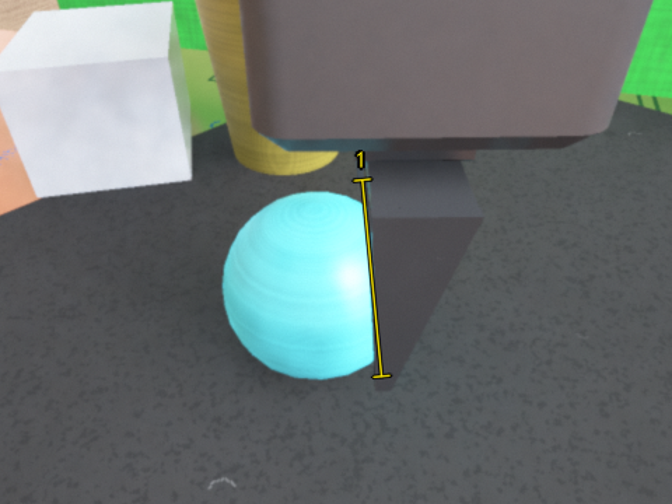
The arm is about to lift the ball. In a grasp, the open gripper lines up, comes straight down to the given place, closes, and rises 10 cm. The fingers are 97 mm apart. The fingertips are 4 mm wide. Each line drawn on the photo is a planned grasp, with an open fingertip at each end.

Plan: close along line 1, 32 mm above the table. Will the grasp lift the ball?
No
